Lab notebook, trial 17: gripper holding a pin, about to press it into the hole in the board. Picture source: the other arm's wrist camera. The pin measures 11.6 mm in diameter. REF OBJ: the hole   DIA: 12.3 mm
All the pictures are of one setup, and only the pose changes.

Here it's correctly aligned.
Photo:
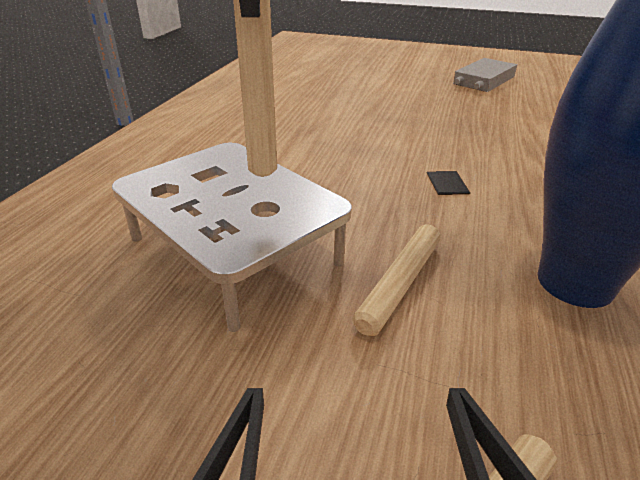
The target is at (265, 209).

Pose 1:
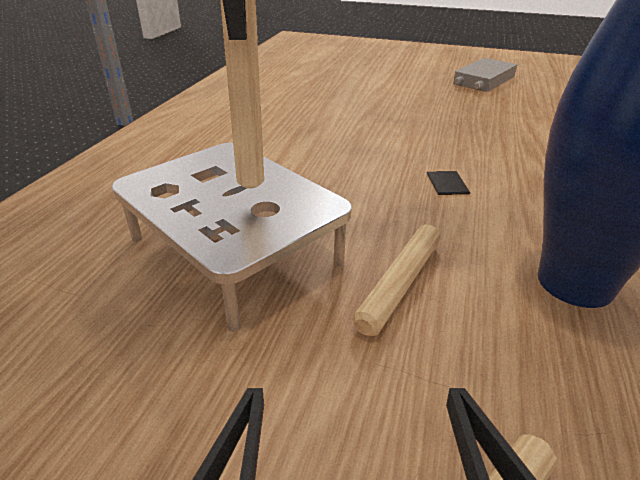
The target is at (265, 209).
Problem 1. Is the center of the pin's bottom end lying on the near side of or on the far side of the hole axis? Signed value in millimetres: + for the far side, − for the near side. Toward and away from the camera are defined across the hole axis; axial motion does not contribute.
+8.1
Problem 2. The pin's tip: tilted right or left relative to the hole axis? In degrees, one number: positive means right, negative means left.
-1
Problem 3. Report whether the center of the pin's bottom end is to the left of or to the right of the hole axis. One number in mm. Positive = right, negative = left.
-5.3
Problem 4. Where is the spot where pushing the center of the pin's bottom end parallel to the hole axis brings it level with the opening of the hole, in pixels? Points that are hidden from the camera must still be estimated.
(252, 199)
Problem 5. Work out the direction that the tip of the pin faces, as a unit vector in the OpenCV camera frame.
[-0.02, 0.81, 0.59]

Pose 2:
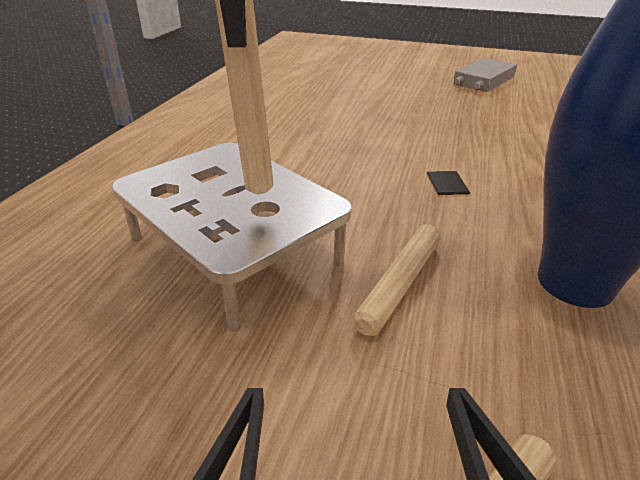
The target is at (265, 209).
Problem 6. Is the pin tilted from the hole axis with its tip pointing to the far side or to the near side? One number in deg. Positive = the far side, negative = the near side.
+3
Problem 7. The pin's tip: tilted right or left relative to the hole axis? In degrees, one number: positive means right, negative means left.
+3
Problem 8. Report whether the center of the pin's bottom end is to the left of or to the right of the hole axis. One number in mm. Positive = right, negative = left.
-1.7
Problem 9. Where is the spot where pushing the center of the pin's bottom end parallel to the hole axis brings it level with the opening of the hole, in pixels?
(261, 209)
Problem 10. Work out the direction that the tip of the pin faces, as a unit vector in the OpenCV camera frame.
[0.03, 0.77, 0.64]

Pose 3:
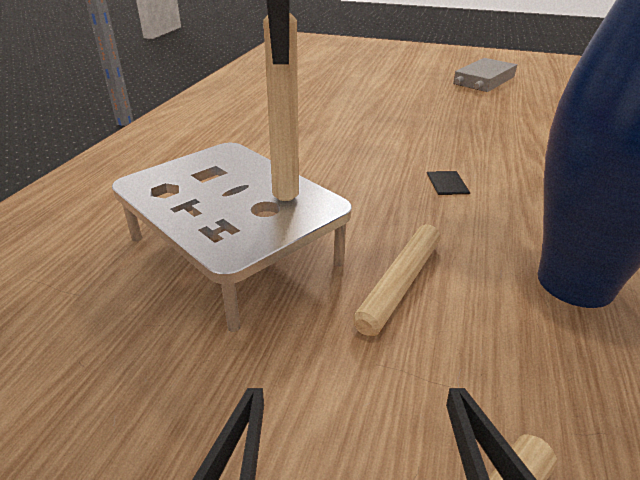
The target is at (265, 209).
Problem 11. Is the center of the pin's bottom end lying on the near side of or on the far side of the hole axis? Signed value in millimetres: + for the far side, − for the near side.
+8.6
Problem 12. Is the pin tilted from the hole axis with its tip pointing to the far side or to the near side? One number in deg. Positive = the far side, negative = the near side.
0
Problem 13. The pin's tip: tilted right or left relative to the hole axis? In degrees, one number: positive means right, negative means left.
0
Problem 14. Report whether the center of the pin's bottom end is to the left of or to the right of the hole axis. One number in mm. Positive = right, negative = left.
+8.9
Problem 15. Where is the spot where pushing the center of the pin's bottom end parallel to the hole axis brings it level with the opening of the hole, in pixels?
(285, 197)
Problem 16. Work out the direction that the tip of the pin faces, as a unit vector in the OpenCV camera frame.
[-0.01, 0.81, 0.58]

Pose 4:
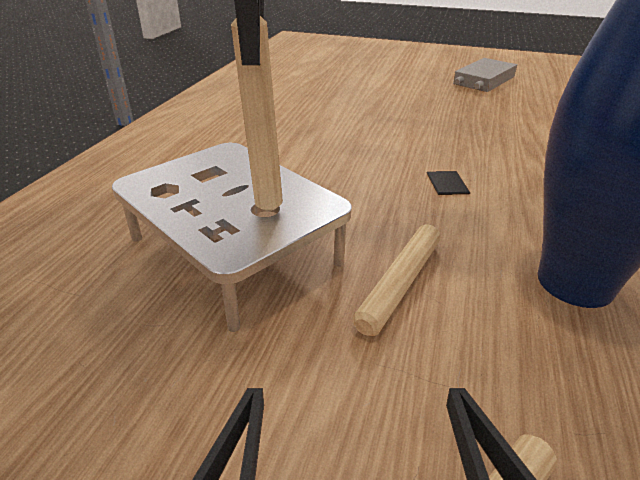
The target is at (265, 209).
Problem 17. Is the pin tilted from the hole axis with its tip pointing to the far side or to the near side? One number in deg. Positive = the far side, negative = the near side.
+1
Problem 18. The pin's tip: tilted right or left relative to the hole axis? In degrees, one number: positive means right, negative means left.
+2
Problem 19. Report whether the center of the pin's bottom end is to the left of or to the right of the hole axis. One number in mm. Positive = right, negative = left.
+1.7
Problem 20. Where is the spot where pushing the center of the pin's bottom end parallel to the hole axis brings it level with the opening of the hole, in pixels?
(269, 209)
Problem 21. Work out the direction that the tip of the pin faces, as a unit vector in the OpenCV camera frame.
[0.03, 0.79, 0.61]

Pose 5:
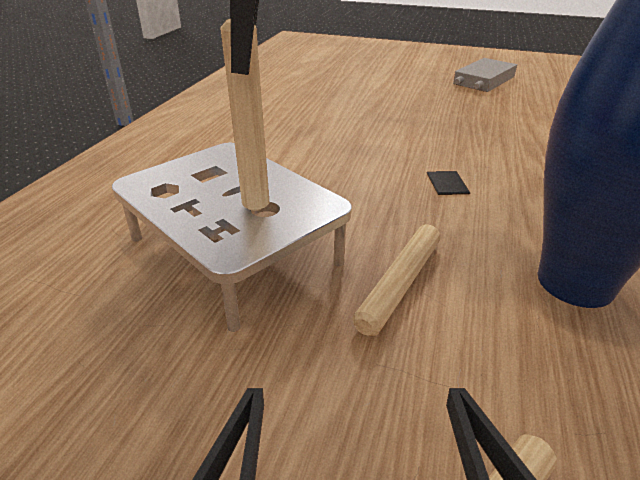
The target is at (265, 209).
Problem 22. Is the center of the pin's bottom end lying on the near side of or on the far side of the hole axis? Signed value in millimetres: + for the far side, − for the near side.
+2.6
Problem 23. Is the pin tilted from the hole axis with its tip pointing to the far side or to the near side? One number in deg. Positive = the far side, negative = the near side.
+2
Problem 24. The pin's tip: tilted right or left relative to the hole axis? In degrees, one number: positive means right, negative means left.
+1
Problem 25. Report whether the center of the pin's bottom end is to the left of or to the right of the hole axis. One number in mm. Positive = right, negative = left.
-3.8
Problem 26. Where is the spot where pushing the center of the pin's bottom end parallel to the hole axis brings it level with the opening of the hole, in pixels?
(256, 206)
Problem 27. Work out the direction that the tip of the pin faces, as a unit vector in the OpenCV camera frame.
[0.00, 0.78, 0.62]

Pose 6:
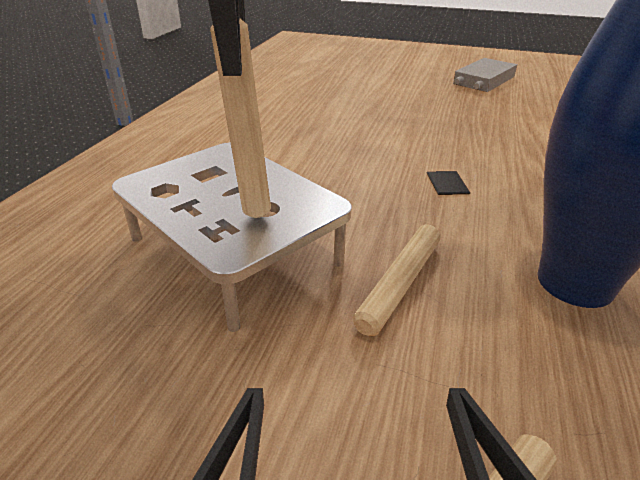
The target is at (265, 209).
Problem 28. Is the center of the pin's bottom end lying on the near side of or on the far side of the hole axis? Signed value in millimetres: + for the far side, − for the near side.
-5.6
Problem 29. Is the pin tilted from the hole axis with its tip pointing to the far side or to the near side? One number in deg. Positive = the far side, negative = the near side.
+2
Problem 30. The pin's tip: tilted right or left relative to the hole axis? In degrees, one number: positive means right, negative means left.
+3
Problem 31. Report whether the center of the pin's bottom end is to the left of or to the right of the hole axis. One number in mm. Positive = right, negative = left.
-3.4
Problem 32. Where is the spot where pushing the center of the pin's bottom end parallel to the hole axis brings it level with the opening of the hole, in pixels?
(257, 216)
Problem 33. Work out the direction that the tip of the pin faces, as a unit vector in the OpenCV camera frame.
[0.04, 0.78, 0.62]

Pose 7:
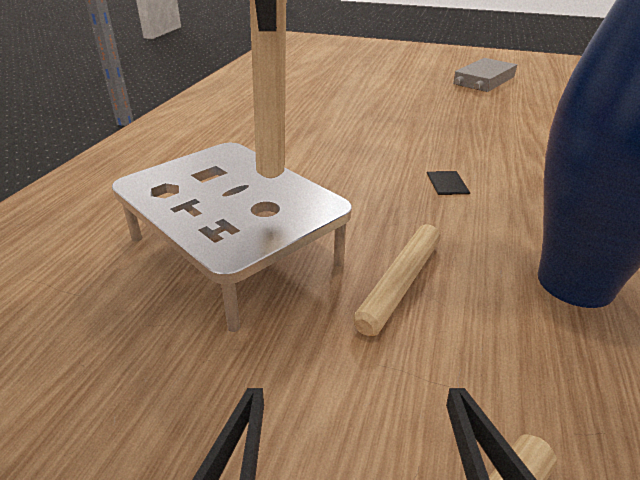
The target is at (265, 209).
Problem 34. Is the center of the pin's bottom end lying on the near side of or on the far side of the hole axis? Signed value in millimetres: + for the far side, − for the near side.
+4.8
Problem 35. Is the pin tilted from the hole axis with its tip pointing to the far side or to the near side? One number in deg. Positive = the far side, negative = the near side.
+5
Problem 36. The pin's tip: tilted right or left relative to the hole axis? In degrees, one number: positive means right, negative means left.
-2
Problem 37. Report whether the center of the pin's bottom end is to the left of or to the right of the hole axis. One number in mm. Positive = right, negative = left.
+3.0
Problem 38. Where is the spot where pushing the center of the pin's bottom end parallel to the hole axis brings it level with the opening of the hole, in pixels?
(272, 202)
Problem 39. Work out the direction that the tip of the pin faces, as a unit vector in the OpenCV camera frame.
[-0.06, 0.76, 0.65]
